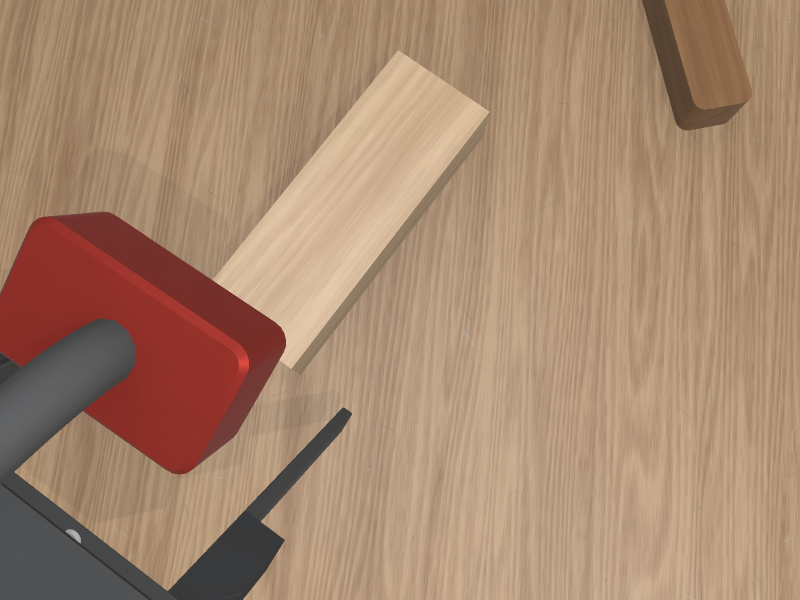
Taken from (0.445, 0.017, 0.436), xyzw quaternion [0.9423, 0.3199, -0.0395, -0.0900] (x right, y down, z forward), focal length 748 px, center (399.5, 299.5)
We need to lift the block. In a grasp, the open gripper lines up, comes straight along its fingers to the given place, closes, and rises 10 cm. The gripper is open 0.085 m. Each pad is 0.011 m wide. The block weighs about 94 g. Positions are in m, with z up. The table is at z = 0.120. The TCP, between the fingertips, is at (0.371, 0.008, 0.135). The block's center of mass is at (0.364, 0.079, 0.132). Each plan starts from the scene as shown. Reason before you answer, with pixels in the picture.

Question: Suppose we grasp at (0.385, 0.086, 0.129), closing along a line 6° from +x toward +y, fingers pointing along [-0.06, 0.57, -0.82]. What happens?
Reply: Open fingertips: (315, 181) and (484, 282)
Their height above the table: 0.009 m
Way in: a finger hits the block at (286, 199).
Answer: A finger hits the block on the way in.

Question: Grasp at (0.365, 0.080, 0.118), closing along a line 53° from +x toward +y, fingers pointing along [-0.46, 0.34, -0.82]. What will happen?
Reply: Open fingertips: (261, 248) and (446, 197)
Their height above the table: -0.002 m
Way in: a finger hits the block at (253, 289).
Answer: A finger hits the block on the way in.

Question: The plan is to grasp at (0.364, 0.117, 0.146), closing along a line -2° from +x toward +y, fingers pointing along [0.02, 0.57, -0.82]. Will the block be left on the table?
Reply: Open fingertips: (325, 70) and (483, 193)
Their height above the table: 0.026 m
Way in: clear.
The fingers overlap it by 0.002 m from their tips.
They meet a corner or a slope.
That's too steep for friction to hold.
Answer: Yes.

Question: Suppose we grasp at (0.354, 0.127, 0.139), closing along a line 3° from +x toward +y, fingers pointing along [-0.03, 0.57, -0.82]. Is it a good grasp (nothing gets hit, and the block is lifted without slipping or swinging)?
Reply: Open fingertips: (318, 56) and (482, 161)
Their height above the table: 0.019 m
Way in: clear.
The fingers overlap it by 0.010 m from their tips.
Width at the pads: 0.047 m
Once gripped, the pads press on it head-on.
Weight: about 94 g
Center of mass: (349, 212)
The pads can hold that.
Answer: Yes

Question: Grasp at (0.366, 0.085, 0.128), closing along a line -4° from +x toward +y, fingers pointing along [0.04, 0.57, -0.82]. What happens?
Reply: Open fingertips: (289, 146) and (436, 269)
Their height above the table: 0.008 m
Way in: clear.
The fingers overlap it by 0.024 m from their tips.
Width at the pads: 0.048 m
Once gripped, the pads press on it about 5° from head-on.
Weight: about 94 g
Center of mass: (349, 212)
The pads can hold that.
Answer: It's held firmly, and lifts cleanly.

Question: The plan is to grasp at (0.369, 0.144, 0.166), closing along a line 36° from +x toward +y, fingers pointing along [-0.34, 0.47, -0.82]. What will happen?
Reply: Open fingertips: (345, 64) and (563, 68)
Their height above the table: 0.046 m
Way in: clear.
Between the pads: nothing. They close 0.023 m short of it.
Answer: The fingers miss it, and close on air.
